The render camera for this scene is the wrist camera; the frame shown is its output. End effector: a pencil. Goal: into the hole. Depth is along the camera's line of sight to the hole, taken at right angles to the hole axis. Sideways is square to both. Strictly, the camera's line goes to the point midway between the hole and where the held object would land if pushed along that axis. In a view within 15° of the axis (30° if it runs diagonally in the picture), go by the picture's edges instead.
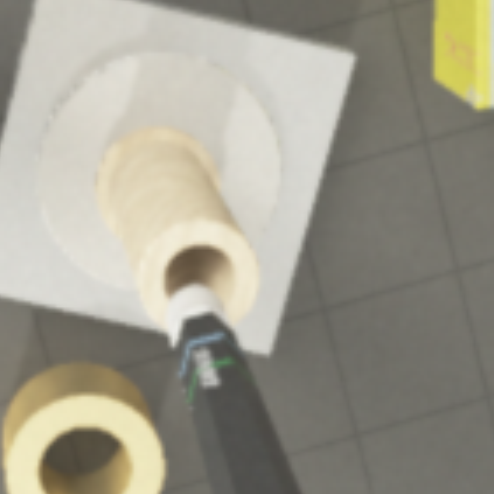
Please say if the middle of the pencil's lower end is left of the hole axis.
yes
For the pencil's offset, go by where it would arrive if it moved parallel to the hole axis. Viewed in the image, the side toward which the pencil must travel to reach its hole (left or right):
Right
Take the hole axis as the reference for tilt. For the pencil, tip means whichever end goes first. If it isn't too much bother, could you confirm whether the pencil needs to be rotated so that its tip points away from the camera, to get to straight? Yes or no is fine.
No
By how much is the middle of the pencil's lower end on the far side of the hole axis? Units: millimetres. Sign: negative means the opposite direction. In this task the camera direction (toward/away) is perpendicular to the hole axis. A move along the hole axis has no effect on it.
1.5
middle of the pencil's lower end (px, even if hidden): [195, 313]
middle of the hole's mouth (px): [199, 279]
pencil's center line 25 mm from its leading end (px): [213, 365]
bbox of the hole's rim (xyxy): [162, 243, 236, 315]
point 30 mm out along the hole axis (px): [237, 360]
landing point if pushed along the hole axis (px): [187, 294]
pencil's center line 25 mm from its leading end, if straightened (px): [226, 386]
